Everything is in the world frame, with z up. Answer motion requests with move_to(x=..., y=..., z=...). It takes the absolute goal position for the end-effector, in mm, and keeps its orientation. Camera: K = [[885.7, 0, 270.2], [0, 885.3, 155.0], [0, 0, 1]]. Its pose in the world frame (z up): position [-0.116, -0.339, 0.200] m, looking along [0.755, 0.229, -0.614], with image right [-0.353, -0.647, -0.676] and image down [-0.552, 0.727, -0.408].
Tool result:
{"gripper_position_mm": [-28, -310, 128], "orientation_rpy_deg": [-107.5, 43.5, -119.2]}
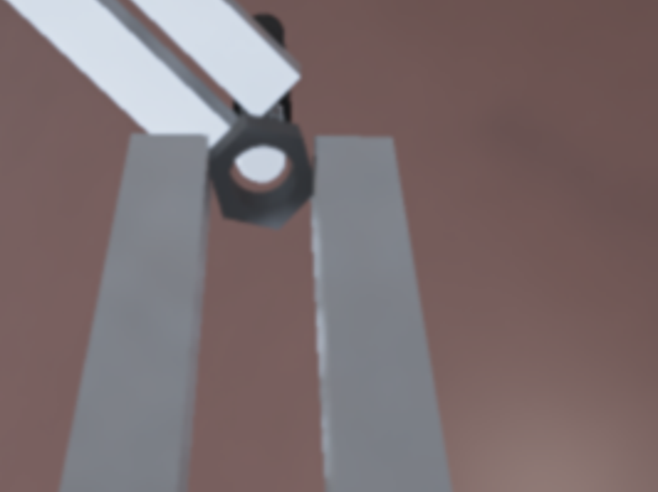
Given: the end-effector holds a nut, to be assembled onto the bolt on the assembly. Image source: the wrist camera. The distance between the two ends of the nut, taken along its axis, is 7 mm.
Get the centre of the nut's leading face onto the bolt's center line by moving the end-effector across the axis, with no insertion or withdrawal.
move_to(x=-30, y=-306, z=125)

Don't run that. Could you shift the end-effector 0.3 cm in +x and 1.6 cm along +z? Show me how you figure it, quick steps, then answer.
Now at [-28, -310, 128]
Move by [3, 0, 16]
x: -28 + 3 = -25
y: -310 + 0 = -310
z: 128 + 16 = 144
Answer: move_to(x=-25, y=-310, z=144)
